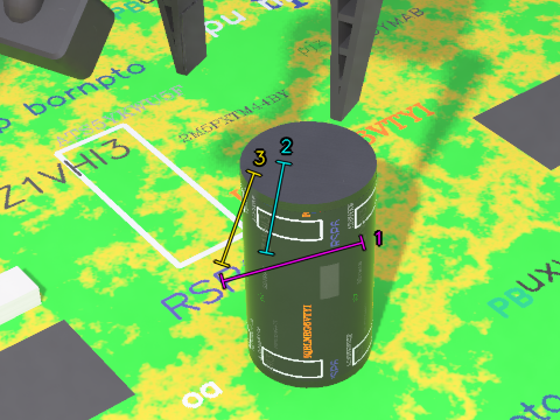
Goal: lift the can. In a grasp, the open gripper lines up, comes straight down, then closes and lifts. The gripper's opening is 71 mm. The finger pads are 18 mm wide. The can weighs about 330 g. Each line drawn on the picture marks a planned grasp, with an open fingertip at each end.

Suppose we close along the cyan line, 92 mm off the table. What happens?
It's held firmly, and lifts cleanly.
